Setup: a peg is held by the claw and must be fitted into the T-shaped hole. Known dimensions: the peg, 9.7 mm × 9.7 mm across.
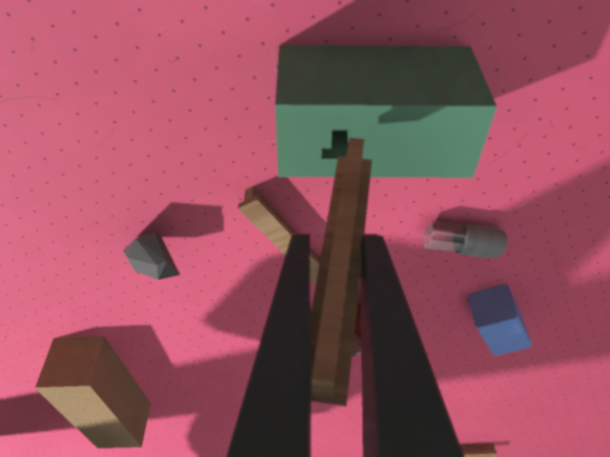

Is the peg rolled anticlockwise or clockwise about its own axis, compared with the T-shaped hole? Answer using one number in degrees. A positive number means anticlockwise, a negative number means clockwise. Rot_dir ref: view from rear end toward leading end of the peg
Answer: 0
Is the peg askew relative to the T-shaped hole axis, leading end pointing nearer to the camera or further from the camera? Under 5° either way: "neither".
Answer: neither
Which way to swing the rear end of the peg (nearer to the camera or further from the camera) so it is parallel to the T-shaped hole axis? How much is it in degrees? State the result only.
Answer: 1° further
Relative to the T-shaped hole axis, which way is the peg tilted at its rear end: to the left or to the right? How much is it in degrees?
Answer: 9° left
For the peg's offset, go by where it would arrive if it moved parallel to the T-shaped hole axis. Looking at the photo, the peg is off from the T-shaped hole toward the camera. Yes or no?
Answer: Yes
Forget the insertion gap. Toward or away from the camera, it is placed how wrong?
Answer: Too much toward the camera
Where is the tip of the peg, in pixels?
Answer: (355, 152)
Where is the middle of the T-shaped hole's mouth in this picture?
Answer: (340, 144)
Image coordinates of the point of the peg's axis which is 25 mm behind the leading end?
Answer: (346, 215)
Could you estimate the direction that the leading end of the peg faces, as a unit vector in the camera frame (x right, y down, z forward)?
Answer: [0.15, -0.73, 0.67]
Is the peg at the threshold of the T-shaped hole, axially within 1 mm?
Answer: no
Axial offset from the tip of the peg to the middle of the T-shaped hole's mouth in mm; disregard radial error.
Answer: 10.6 mm
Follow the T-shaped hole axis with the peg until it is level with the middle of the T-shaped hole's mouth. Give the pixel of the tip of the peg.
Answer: (353, 129)
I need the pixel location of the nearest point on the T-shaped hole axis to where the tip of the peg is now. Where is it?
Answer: (341, 167)
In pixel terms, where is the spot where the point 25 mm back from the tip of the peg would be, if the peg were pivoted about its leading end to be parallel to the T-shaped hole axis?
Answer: (362, 216)
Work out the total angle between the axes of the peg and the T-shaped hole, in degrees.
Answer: 9
